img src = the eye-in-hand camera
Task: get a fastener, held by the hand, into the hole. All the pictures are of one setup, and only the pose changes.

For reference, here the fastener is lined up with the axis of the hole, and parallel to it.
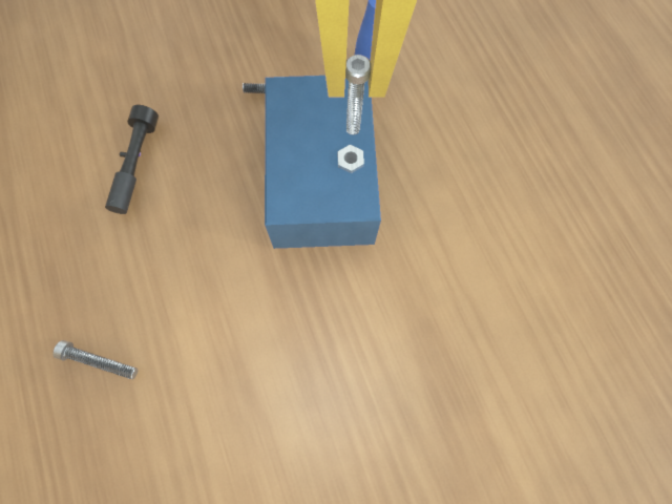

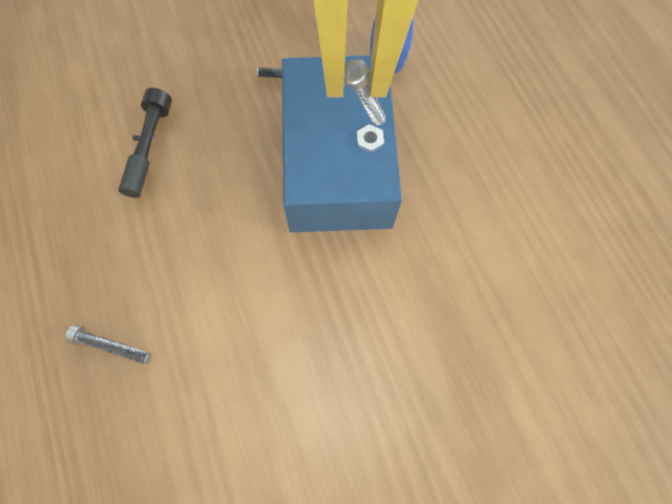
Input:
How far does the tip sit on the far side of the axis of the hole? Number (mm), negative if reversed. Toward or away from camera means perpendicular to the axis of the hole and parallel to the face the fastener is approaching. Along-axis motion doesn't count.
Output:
-2.9
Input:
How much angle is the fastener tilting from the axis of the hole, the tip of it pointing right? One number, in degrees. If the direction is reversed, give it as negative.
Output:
16
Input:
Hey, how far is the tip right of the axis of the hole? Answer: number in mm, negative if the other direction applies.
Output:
2.6

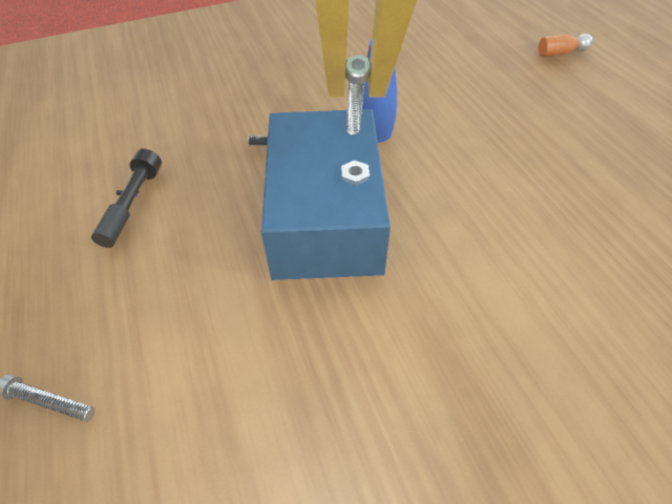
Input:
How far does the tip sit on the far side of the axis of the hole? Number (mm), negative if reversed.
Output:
5.6
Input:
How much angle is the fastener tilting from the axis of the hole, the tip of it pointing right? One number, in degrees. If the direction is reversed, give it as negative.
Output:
-2
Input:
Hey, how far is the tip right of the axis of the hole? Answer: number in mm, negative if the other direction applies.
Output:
-1.5

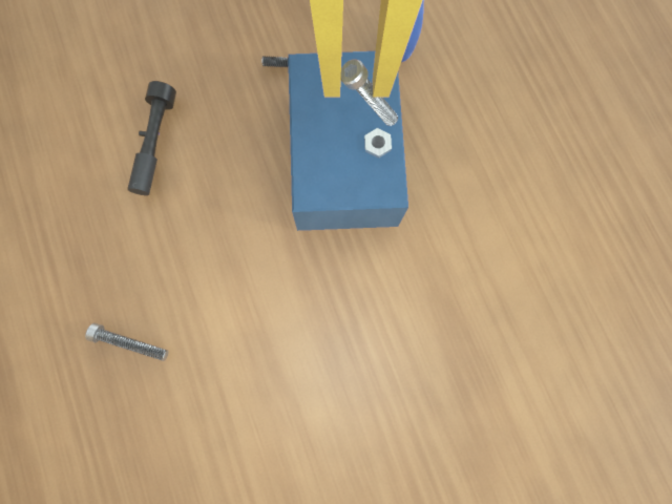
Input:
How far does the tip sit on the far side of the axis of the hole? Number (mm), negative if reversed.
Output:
0.9
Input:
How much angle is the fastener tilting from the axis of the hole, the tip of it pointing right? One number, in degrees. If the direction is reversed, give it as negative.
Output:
26
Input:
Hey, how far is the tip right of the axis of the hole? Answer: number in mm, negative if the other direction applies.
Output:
3.3

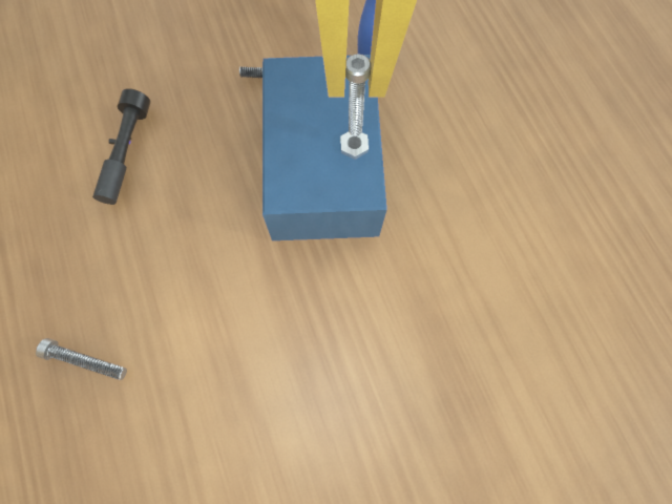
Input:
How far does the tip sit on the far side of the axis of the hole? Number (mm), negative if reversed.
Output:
0.2
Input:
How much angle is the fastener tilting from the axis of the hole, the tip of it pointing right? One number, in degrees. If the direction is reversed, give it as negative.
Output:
2
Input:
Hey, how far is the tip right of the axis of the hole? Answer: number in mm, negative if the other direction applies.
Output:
-0.1

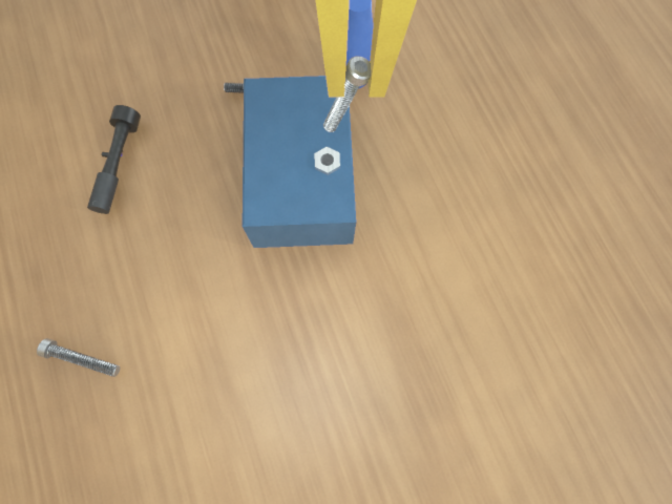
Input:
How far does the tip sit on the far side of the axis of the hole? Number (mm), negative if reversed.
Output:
0.8
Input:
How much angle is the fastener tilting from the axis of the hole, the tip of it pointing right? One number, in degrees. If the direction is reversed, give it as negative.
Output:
-16
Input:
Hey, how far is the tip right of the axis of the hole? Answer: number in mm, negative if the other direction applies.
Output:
1.4

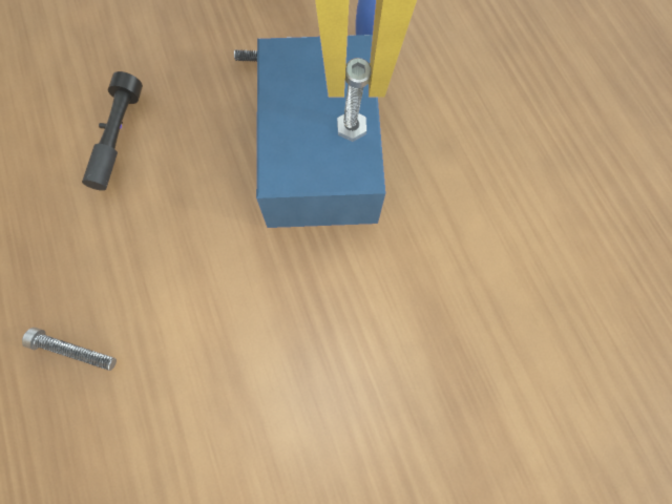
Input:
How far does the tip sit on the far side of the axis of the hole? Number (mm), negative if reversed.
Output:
0.9
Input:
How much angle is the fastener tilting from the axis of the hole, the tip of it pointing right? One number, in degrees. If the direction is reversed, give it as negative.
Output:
-2
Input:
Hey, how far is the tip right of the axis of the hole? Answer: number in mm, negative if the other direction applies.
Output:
-0.9

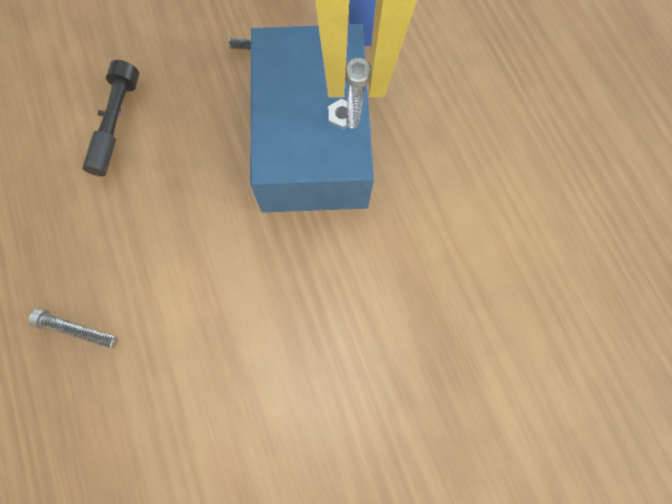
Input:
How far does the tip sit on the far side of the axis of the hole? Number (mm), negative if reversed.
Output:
-8.1
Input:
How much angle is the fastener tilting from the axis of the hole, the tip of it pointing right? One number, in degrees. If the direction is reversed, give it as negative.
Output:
0
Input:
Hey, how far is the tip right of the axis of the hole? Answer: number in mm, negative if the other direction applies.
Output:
4.9
